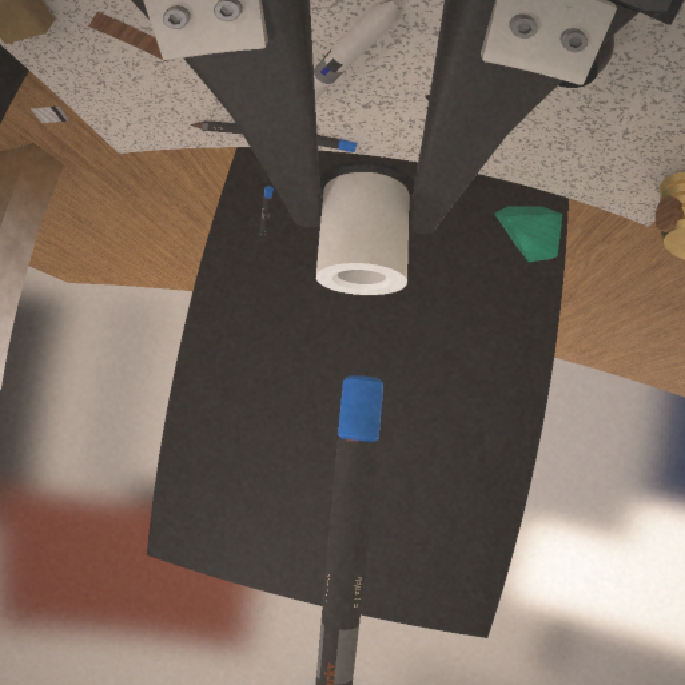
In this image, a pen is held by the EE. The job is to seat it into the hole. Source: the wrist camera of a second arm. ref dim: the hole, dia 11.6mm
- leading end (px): (363, 378)
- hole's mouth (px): (361, 280)
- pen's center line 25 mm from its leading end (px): (353, 485)
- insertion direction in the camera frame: [0.06, -1.00, -0.02]
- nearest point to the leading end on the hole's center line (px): (355, 376)
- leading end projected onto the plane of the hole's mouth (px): (369, 283)
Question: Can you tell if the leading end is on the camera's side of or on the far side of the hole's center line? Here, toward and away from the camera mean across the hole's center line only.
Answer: far side
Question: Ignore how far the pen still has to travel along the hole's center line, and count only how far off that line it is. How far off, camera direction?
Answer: 2 mm too far from the camera.
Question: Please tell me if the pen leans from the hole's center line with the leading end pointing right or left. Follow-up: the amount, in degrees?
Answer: 2° right
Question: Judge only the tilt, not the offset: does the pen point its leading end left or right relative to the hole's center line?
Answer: right
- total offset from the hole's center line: 3 mm
